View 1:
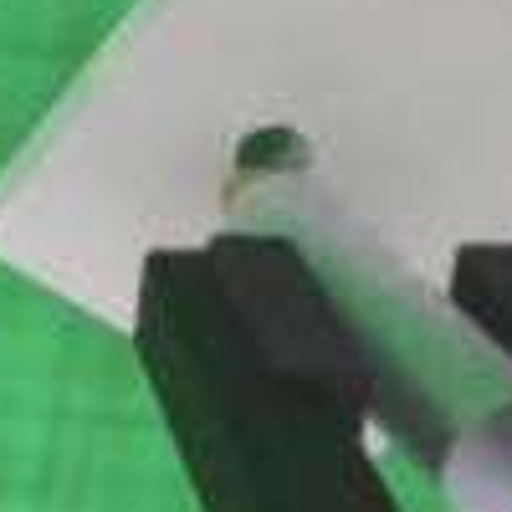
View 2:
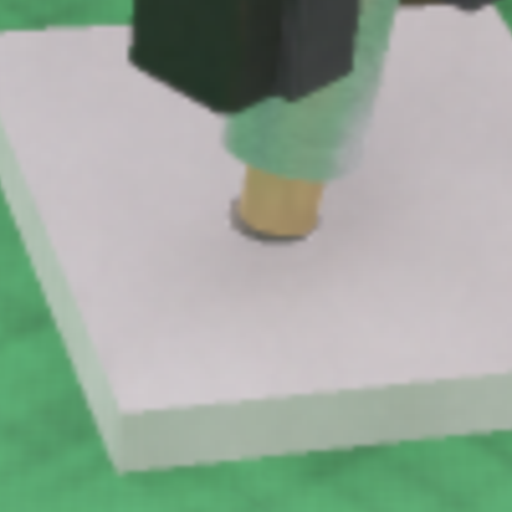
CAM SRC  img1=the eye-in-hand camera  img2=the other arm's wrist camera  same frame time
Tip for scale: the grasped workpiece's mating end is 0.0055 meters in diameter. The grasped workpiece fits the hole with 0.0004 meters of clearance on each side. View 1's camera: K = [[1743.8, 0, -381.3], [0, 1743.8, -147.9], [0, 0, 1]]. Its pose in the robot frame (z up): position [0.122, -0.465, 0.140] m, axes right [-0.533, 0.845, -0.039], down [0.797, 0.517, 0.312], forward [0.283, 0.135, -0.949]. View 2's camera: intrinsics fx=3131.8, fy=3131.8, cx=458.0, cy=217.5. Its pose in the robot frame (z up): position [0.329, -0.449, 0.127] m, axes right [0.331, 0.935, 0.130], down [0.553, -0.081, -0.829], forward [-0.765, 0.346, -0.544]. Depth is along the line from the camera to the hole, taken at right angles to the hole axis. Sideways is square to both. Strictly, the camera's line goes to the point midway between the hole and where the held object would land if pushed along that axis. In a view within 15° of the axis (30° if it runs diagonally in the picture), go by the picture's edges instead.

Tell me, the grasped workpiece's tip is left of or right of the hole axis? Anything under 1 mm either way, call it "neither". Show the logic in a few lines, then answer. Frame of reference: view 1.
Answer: Tip at [247, 196], hole at [273, 159]
Gap along the axis ≈ 2.1 mm
Pushed straight in, it lands at [240, 183]
Its miss has a component of 40.8 px left
Scale that way ≈ 12.06 px/mm
Offset = 40.8 / 12.06 = 3.4 mm
=> Left
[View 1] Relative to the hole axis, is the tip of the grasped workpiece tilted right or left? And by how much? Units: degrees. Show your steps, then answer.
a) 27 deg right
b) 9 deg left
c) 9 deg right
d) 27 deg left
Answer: Tip at [247, 196]
30 mm back along its center line: [455, 406]
If it were straight, that would be at [382, 417]
The difference has a component of 68.4 px right
At about 15.2 px/mm, that's 68.4 / 15.2 = 4.5 mm
Its rear end leans asin(4.5 / 30) = 9° that way, so its tip points left
=> b
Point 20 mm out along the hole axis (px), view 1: [359, 289]
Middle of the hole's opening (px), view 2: [272, 216]
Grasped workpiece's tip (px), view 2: [276, 218]
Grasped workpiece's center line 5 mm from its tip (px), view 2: [290, 153]
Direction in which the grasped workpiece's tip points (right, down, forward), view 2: [-0.21, 0.89, 0.41]
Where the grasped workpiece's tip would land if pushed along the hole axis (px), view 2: [273, 243]
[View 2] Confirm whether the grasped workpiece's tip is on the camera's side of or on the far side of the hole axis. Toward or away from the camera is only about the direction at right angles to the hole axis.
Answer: Camera's side
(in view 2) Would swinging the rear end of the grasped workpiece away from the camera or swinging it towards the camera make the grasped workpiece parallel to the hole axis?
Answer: Towards
